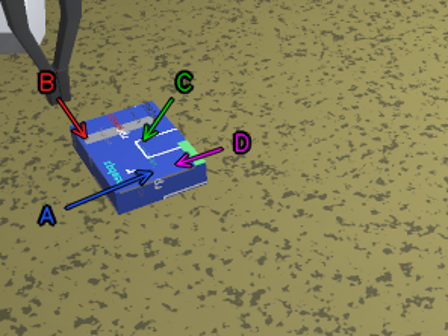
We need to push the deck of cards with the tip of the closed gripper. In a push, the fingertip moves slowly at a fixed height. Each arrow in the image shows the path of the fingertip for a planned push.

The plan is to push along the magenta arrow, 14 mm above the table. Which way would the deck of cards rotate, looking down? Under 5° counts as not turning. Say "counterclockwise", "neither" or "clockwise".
clockwise
